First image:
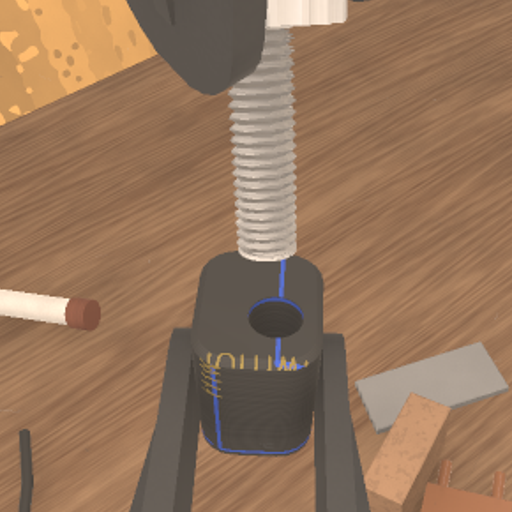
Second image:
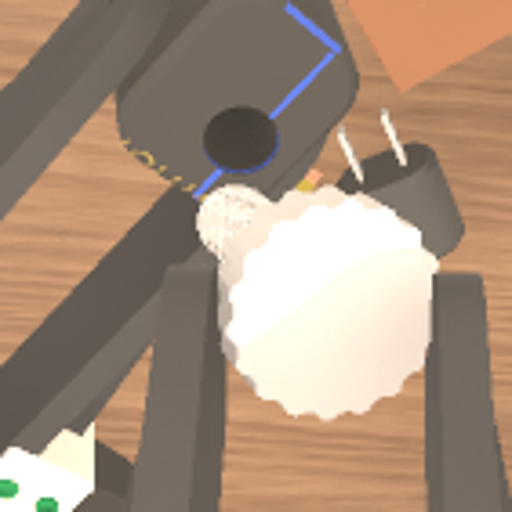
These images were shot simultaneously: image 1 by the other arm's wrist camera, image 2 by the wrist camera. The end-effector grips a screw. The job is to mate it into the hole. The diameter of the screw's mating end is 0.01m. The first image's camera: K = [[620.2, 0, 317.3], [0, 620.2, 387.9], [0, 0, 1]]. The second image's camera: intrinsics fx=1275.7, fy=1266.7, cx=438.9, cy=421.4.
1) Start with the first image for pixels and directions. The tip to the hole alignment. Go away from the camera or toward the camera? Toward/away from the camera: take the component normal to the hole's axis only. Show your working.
The first image: tip at (267,251), hole at (276,316)
The second image: tip at (233,220), hole at (241,141)
Let g be the gap along the axis, d the offset away from the first image's camera, and s the offset to the right in the first image
s ≈ -1.9 mm
In the first image it looks 10.8 mm out along the axis: 0.67 g + 0.74 d + 0.01 s = 10.8
In the second image it looks 9.7 mm out along the axis: 0.5 g - 0.55 d + 0.67 s = 9.7
Solving: g = 19.1 mm, d = -2.6 mm
=> away

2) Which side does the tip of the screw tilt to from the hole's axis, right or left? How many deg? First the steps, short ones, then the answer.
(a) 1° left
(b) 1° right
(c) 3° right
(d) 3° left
Tip at (267,251)
20 mm back along its center line: (262,122)
If it were straight, that would be at (269,142)
The difference has a component of 8.3 px left
At about 6.94 px/mm, that's 8.3 / 6.94 = 1.2 mm
Its rear end leans asin(1.2 / 20) = 3° that way, so its tip points right
=> c

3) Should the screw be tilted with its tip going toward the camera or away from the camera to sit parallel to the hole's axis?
away
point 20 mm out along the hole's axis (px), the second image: (258,217)
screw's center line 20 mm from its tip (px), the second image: (280,261)
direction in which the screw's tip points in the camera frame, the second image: [-0.41, -0.37, 0.83]
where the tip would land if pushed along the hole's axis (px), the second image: (218,147)
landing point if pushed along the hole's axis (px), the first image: (265,327)

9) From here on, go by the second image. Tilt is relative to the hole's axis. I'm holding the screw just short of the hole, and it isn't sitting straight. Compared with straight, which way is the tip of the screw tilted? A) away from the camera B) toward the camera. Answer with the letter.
A

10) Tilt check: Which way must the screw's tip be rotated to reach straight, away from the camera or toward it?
The tip must be rotated 16° toward the camera.
